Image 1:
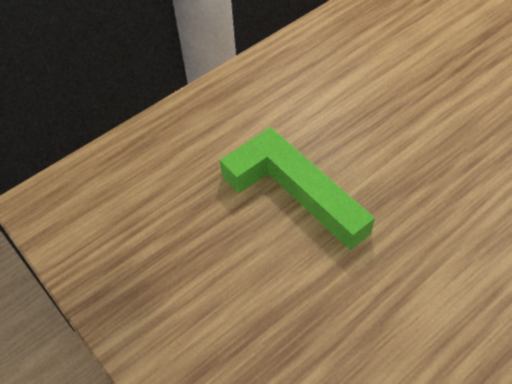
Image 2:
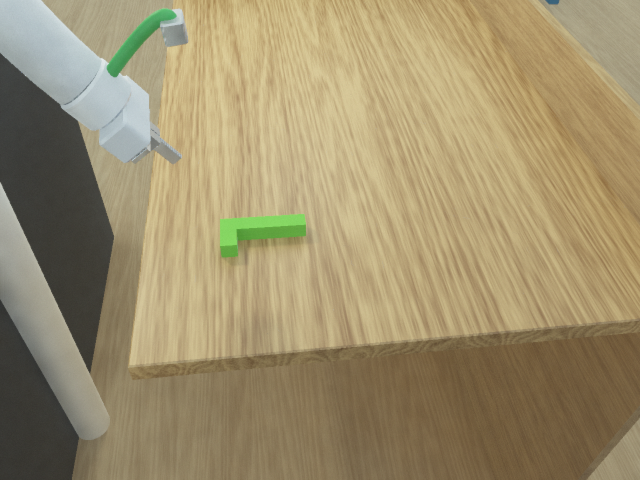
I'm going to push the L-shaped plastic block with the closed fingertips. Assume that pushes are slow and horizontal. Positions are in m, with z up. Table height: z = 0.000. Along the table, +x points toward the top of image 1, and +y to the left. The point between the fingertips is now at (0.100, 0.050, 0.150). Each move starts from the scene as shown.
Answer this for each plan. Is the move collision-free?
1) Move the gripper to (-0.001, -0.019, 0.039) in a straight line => Yes.
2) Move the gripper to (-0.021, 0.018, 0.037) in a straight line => Yes.
